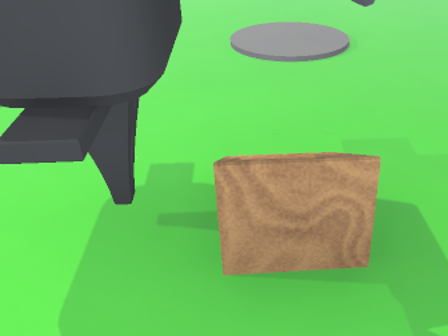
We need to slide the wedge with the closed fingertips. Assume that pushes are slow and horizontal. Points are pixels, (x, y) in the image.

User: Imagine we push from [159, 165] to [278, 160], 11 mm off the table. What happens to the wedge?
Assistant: It slides, and turns clockwise by about 25° (seen from above).
